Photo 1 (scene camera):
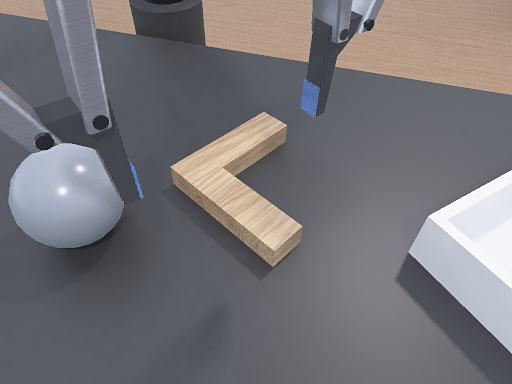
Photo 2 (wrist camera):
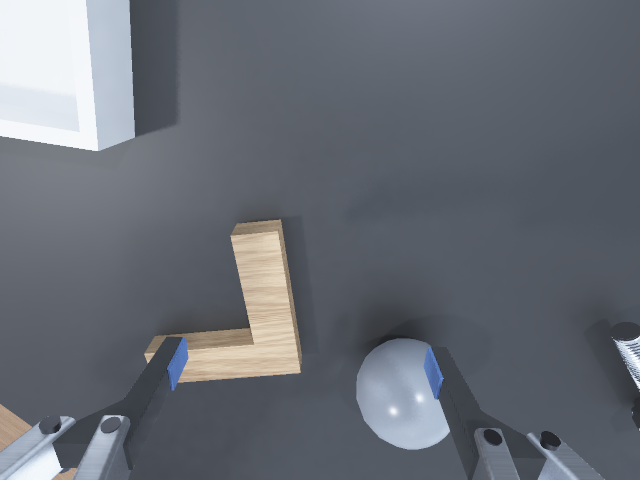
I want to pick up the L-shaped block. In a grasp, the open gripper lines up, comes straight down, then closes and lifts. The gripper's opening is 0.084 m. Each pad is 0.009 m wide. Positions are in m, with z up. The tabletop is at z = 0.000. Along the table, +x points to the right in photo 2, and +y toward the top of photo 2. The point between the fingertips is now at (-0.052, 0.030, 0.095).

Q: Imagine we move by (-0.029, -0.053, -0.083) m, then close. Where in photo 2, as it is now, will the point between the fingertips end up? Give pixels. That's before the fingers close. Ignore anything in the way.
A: (265, 326)

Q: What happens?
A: It's held firmly, and lifts cleanly.
